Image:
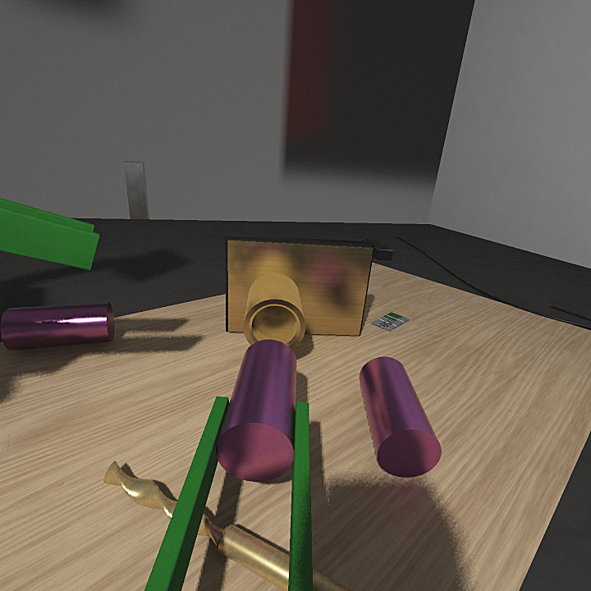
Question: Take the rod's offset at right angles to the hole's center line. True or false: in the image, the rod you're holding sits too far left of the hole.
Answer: True
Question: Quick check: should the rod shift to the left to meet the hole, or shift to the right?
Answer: It should shift to the right.
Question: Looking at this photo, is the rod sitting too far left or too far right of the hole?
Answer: It's sitting too far left.
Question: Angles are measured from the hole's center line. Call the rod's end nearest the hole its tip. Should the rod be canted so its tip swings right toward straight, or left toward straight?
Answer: Left
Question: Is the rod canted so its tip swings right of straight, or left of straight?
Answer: Right
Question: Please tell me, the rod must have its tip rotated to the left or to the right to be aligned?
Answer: To the left.
